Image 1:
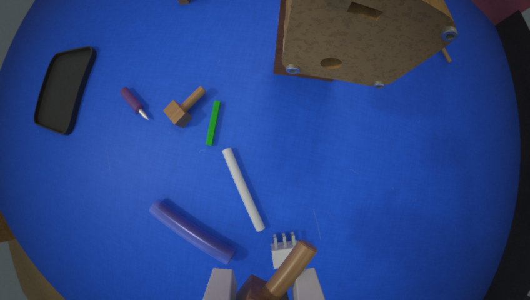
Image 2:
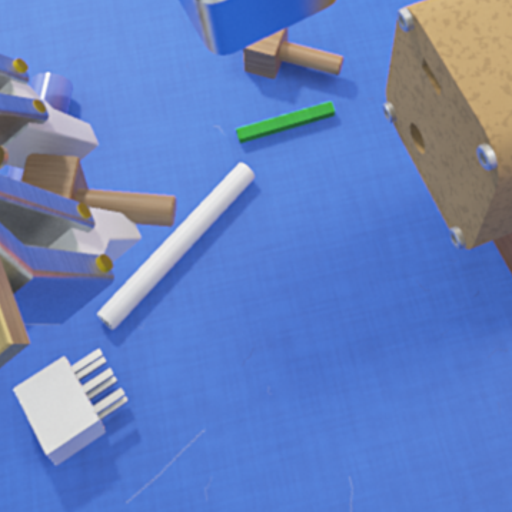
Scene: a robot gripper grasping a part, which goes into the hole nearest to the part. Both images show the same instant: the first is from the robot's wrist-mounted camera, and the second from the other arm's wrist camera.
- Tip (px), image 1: (309, 244)
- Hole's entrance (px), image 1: (331, 63)
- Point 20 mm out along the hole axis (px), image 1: (331, 108)
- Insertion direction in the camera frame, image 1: [0.10, -0.99, 0.09]
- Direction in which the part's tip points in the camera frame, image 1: [0.53, -0.84, 0.10]
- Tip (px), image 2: (174, 211)
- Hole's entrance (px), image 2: (417, 138)
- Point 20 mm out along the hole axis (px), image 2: (354, 161)
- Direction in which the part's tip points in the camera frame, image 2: [1.00, 0.07, -0.03]
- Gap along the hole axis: 72 mm
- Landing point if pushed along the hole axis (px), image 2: (411, 124)
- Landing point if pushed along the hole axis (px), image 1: (322, 60)
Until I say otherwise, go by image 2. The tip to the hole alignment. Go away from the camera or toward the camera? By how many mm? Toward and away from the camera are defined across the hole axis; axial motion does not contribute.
Toward, 1 mm
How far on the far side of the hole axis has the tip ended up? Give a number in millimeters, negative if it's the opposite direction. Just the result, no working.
1
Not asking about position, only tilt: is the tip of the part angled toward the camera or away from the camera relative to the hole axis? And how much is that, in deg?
Toward, 10°
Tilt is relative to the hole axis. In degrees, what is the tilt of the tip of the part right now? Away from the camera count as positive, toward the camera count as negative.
-10°
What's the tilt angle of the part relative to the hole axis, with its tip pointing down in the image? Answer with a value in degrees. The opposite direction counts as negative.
24
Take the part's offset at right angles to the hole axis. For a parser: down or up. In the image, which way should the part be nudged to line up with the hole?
down
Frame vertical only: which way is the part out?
Toward the top
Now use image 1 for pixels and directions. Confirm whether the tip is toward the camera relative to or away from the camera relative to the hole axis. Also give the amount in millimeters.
Toward, 2 mm
